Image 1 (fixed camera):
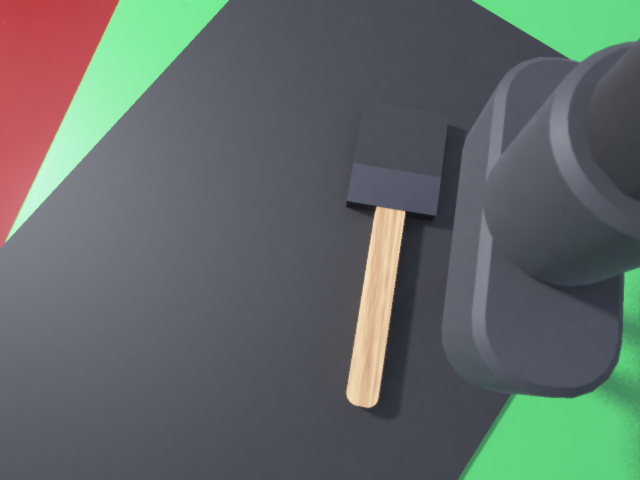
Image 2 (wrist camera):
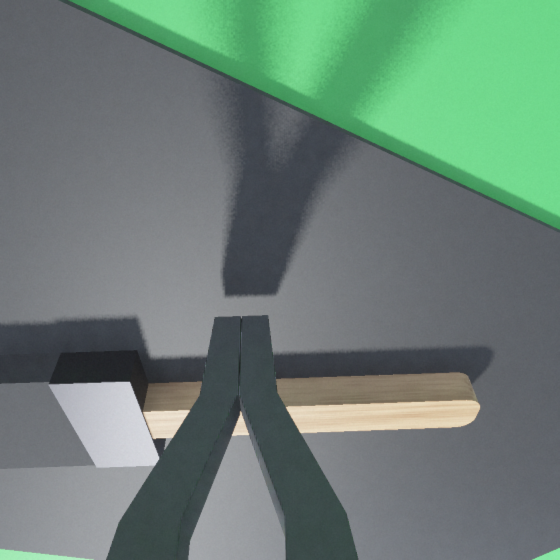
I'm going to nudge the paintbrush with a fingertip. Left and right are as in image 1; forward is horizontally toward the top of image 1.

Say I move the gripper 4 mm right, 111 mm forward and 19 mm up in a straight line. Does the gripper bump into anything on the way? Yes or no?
No
